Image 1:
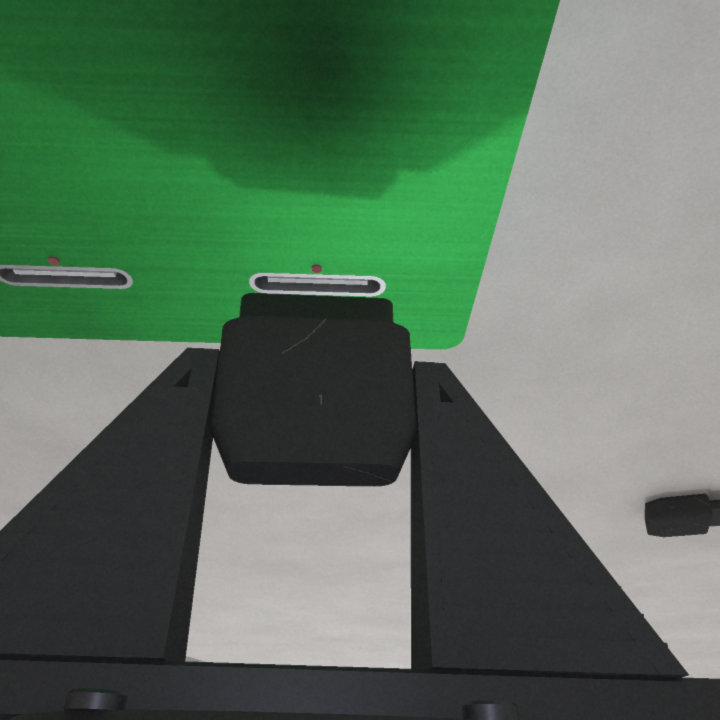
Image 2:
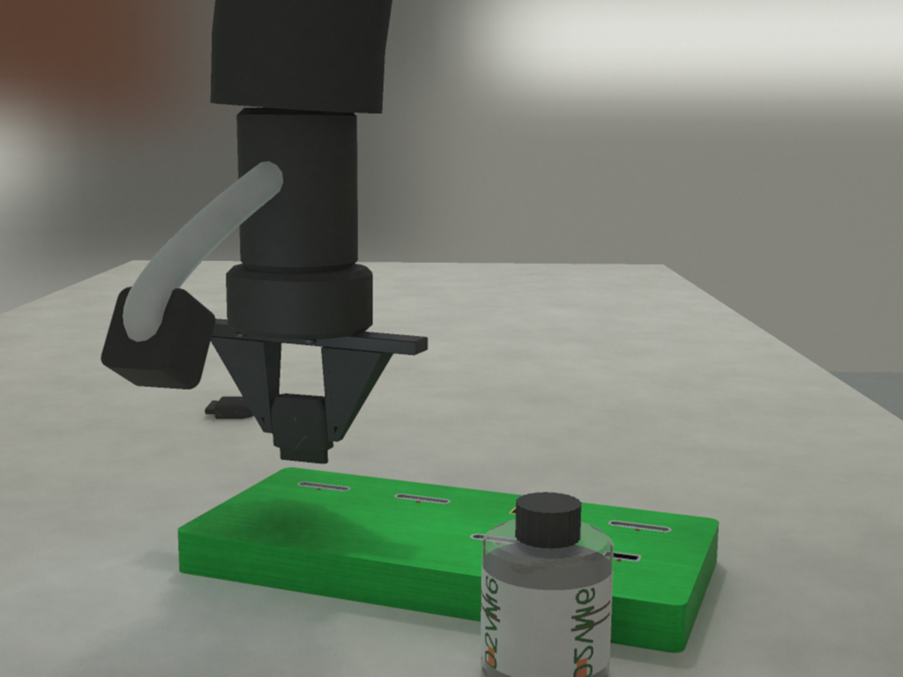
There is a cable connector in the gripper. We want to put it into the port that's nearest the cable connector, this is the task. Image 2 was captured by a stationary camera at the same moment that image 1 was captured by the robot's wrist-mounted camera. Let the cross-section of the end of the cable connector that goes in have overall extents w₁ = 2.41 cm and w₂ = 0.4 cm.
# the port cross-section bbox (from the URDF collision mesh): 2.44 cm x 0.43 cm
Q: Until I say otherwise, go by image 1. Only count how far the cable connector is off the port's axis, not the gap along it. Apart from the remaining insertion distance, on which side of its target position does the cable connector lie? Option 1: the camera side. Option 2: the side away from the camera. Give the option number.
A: 1
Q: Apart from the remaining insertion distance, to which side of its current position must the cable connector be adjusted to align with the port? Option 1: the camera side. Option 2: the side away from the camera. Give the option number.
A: 2
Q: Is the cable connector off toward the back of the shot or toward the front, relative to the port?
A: Toward the front
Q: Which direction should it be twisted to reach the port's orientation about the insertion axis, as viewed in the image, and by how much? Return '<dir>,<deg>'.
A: counterclockwise,3.4
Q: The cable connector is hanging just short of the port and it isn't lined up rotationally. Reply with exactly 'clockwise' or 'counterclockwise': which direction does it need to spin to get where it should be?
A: counterclockwise
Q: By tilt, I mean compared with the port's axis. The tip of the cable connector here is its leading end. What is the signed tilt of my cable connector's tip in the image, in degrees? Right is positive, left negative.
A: -1.9°
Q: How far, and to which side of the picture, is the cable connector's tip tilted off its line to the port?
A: 1.9° to the left
